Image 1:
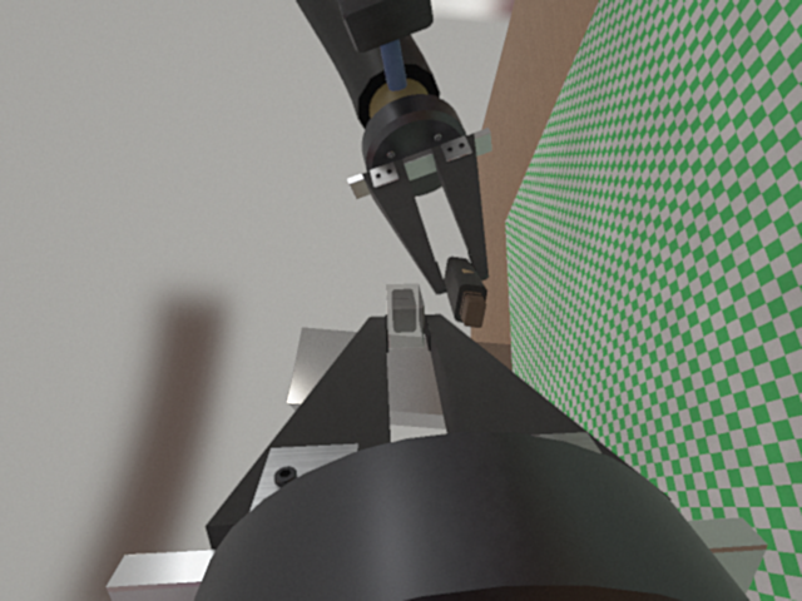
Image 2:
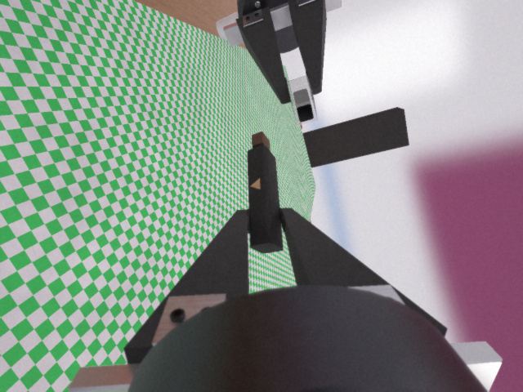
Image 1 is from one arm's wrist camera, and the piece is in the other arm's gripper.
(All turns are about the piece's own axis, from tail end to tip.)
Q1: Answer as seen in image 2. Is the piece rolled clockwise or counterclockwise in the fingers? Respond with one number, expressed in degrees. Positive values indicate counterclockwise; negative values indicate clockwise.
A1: +27
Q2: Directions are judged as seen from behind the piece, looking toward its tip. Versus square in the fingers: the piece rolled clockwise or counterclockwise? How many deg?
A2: counterclockwise, 27 deg
